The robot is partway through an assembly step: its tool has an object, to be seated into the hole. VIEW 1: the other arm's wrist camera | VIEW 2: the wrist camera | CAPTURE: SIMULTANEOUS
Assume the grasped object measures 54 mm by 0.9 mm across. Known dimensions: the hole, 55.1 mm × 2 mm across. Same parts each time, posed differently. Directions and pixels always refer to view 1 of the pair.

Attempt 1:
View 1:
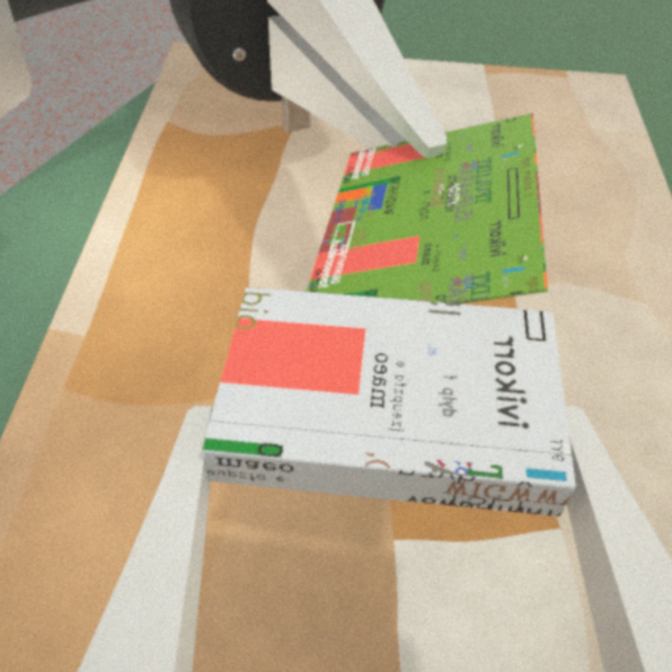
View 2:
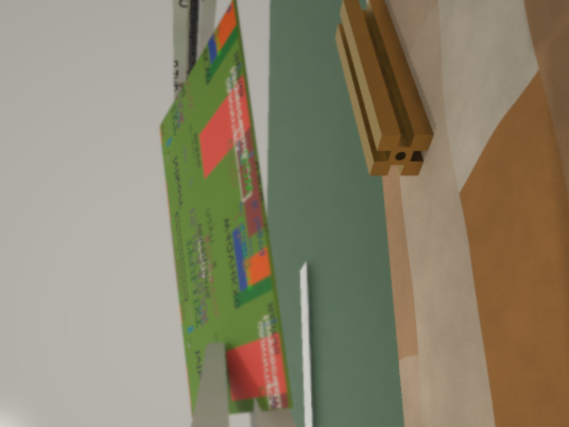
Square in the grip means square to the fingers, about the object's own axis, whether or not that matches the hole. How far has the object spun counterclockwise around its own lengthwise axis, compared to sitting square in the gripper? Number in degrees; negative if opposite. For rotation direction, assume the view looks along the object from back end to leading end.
-19
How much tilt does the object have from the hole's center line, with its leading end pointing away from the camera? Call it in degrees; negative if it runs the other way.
-6
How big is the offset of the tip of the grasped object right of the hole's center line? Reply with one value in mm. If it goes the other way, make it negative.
4.0
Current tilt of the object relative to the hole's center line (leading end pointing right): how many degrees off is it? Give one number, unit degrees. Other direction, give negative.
-3
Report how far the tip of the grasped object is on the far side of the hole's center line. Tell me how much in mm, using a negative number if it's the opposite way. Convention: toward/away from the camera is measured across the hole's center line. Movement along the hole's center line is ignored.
-0.1

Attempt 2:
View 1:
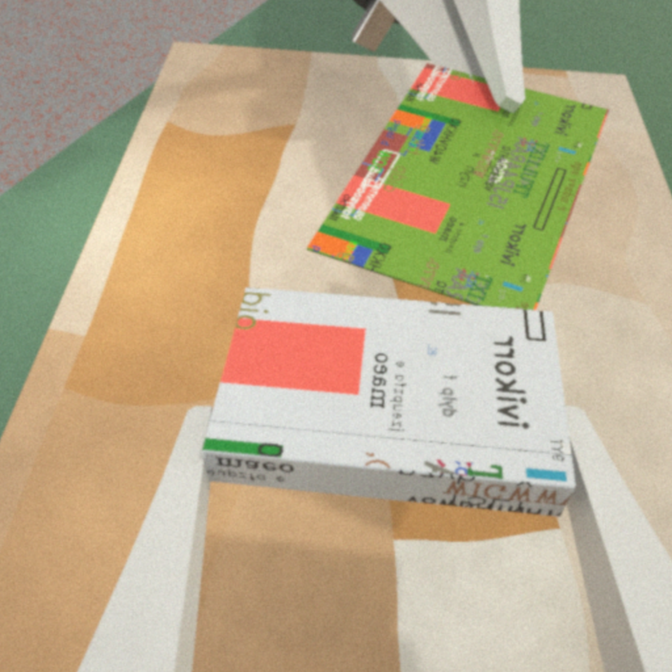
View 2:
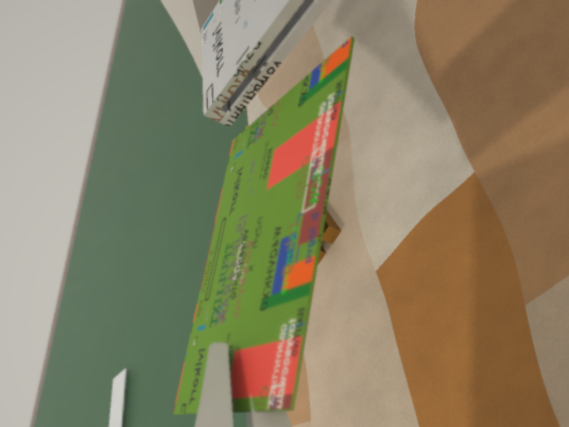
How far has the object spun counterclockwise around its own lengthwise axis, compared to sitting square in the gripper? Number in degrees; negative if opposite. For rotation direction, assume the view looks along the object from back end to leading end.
-25
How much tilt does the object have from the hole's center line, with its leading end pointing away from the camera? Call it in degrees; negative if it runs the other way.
4
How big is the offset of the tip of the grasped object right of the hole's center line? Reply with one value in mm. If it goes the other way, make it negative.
3.9
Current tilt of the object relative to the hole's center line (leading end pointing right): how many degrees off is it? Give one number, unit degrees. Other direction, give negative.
-18
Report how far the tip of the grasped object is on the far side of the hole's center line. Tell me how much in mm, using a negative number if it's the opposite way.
3.9

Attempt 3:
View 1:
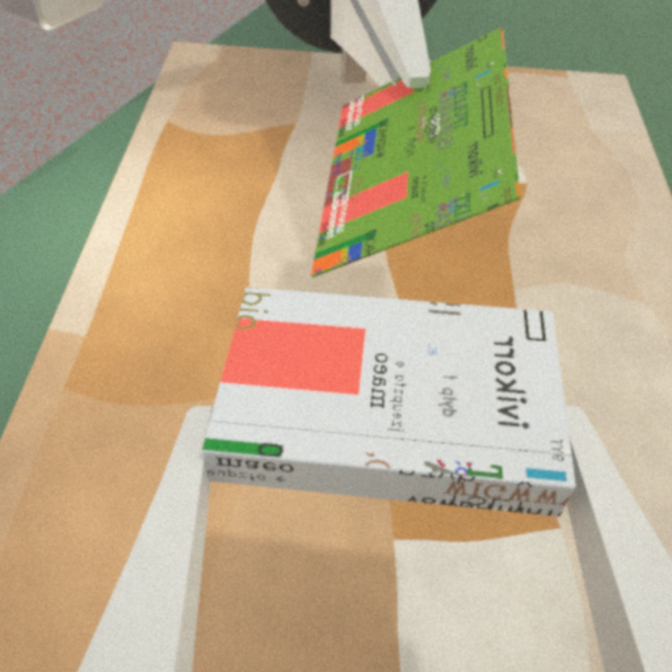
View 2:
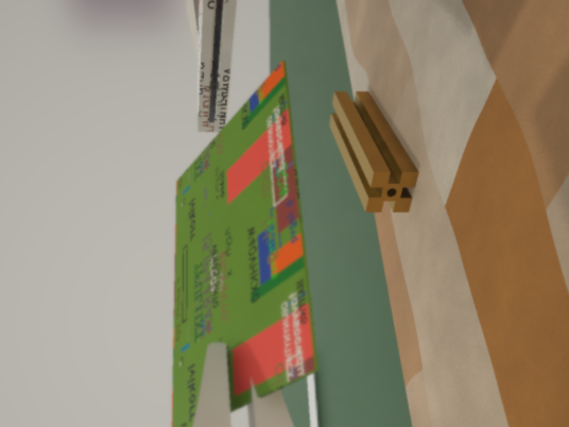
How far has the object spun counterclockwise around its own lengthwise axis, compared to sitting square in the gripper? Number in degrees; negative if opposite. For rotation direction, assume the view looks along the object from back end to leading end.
-30
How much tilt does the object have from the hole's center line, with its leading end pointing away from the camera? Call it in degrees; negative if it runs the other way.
0
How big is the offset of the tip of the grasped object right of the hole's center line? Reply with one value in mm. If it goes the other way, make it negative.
1.9
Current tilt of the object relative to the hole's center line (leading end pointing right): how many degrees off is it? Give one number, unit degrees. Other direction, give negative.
0
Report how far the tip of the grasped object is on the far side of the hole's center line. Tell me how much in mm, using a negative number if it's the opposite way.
2.1

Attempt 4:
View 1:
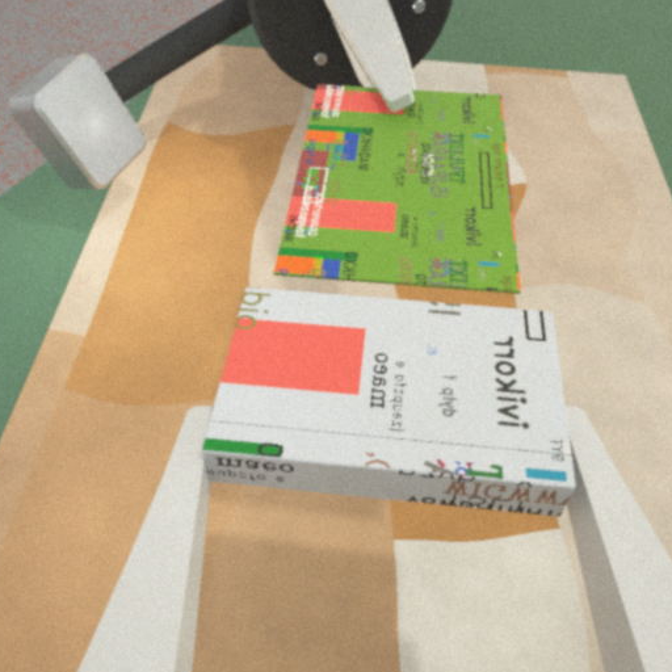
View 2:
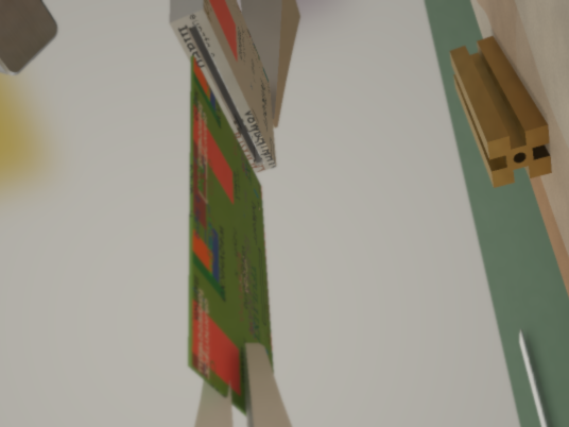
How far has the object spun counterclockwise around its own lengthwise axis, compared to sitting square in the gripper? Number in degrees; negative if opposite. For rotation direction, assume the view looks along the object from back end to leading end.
26
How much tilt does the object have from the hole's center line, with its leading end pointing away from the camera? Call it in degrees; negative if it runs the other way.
0
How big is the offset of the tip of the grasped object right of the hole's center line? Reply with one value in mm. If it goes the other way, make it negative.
-0.4
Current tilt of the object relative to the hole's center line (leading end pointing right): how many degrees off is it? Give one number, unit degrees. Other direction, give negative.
0
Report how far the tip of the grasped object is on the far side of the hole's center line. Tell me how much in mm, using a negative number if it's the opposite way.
0.0

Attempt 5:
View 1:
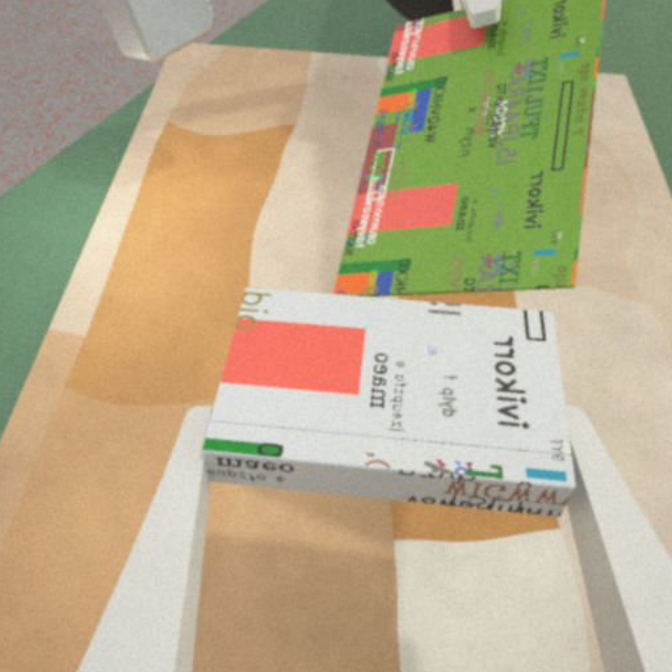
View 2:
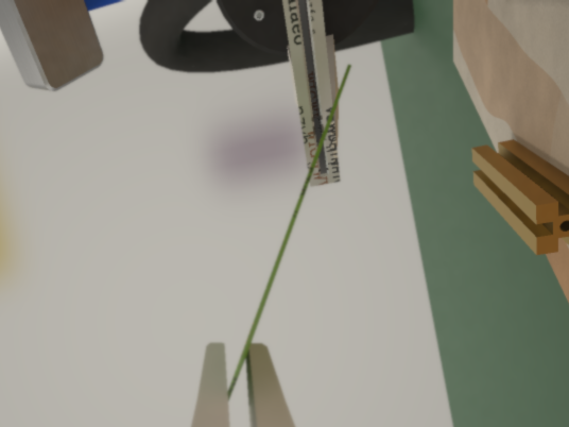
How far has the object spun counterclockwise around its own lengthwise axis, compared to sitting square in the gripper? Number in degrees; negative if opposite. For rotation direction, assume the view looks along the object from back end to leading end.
-3
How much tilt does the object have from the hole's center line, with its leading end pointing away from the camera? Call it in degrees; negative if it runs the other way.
19
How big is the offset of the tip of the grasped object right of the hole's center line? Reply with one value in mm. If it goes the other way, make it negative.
10.1
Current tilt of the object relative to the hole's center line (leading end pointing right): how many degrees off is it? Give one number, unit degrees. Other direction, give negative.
-7
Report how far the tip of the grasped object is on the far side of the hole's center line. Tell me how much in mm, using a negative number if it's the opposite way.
0.9
